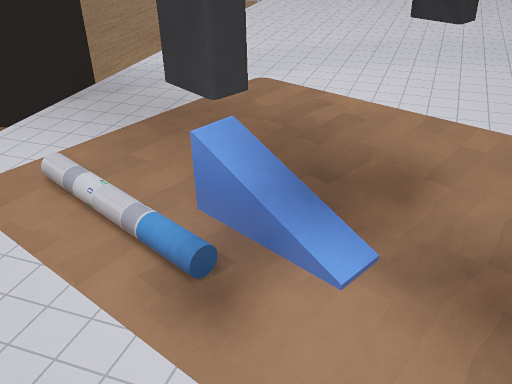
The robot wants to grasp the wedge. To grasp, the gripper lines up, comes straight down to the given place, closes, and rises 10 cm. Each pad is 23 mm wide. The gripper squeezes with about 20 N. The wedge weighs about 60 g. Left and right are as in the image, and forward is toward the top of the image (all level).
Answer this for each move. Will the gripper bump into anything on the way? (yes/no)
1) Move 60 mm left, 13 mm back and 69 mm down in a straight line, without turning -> no
